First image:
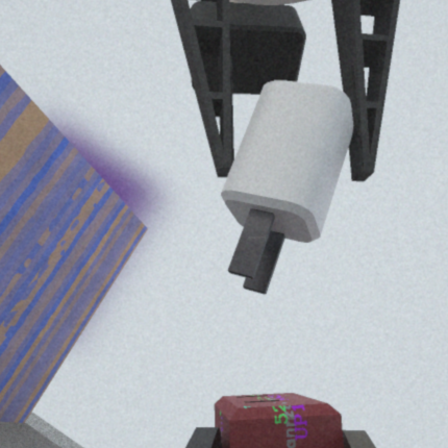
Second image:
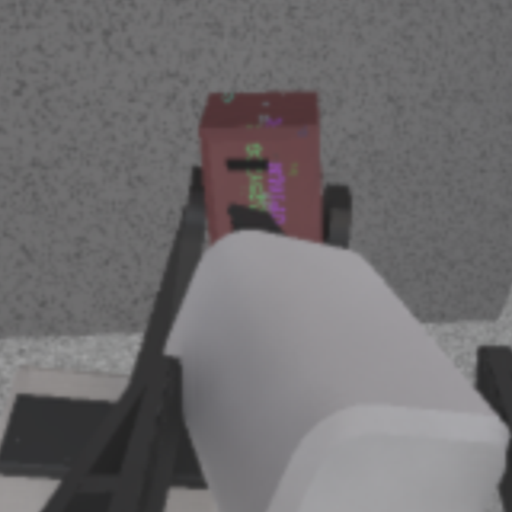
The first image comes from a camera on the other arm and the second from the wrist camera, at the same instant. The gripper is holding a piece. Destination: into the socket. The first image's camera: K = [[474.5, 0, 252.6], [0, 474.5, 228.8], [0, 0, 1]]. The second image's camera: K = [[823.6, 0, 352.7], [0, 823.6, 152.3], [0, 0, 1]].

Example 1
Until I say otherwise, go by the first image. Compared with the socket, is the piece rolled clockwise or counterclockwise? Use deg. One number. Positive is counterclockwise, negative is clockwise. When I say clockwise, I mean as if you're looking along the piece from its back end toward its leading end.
-26
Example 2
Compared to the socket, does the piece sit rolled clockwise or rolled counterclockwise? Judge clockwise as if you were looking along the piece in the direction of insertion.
clockwise
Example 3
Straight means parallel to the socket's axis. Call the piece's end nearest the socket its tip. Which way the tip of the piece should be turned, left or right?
It should be turned to the right.
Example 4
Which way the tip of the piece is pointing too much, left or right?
It points too much to the left.
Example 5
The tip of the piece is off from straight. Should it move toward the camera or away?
away
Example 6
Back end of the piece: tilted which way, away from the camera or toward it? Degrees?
Away from the camera, 5°
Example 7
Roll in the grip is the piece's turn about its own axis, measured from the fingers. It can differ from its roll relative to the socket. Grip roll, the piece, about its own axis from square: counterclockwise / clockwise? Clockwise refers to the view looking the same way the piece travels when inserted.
clockwise
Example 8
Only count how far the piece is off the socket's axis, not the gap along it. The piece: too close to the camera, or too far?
Too far
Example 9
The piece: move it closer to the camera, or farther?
Closer
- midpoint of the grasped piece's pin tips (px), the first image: (247, 284)
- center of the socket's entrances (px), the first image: (256, 398)
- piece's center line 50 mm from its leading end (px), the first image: (306, 116)
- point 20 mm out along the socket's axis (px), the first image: (253, 306)
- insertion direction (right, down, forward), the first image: [0.03, 0.97, -0.25]
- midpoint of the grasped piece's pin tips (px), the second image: (231, 248)
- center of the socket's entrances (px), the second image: (249, 196)
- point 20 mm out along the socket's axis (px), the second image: (240, 257)
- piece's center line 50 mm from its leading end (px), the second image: (375, 494)
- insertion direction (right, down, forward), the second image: [-0.04, -0.43, 0.90]
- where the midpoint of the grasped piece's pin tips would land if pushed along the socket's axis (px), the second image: (245, 168)
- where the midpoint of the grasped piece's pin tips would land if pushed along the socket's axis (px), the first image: (250, 396)
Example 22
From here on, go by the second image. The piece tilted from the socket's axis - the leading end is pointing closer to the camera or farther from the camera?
farther
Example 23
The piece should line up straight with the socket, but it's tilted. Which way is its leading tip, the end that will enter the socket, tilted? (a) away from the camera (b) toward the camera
a
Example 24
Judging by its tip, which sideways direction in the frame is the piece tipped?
Left
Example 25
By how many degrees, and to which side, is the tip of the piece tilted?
21° to the left
